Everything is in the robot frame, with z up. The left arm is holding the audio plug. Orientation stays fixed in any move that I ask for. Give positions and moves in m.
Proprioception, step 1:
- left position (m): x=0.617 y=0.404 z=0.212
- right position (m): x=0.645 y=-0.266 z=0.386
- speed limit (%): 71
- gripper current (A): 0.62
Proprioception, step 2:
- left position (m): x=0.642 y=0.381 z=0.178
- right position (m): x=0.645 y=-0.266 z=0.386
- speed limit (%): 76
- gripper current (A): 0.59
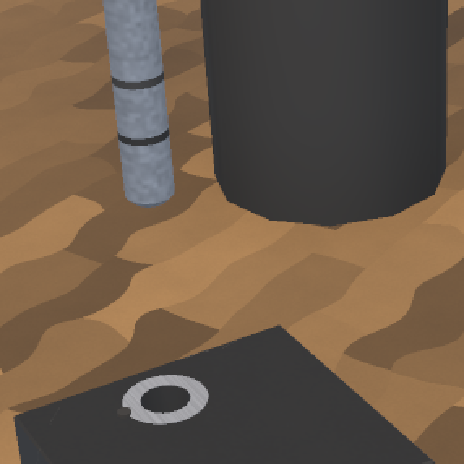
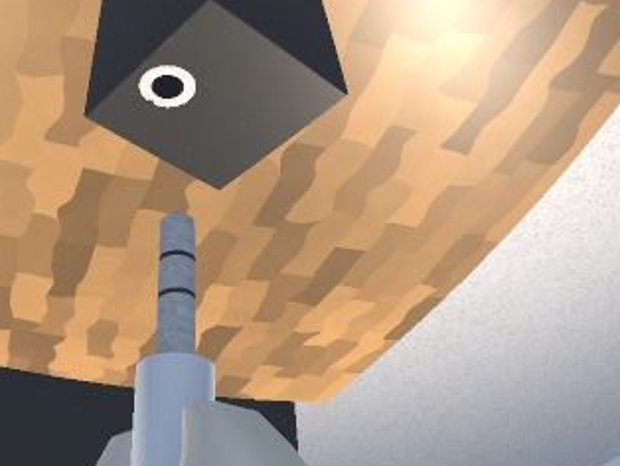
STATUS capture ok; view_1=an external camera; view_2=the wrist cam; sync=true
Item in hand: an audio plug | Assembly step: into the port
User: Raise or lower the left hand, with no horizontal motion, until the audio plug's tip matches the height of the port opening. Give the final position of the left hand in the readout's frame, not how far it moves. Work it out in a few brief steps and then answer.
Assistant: Now at x=0.642 y=0.381 z=0.178
Move by x=0.000 y=0.000 z=-0.033
x: 0.642 + 0.000 = 0.642
y: 0.381 + 0.000 = 0.381
z: 0.178 - 0.033 = 0.145
Answer: x=0.642 y=0.381 z=0.145

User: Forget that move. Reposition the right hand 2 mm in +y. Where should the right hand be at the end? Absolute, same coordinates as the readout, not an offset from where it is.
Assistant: x=0.645 y=-0.264 z=0.386

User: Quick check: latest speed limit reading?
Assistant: 76%
